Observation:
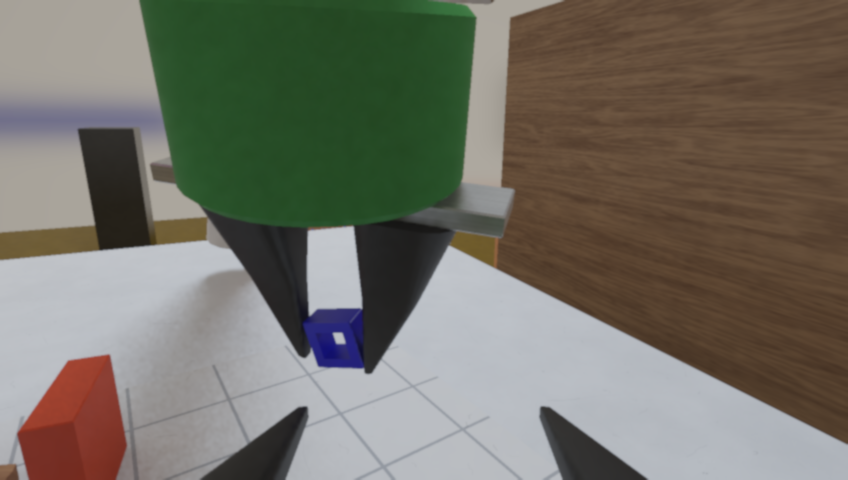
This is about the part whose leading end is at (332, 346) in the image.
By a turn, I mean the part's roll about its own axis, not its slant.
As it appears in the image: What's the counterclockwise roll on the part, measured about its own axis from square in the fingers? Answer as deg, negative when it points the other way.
16
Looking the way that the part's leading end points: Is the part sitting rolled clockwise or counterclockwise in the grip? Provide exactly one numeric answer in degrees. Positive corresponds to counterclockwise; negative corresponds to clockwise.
-16
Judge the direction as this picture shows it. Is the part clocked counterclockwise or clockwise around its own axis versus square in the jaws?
Counterclockwise
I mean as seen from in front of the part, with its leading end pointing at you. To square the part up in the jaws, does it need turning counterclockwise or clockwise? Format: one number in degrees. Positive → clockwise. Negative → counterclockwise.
16
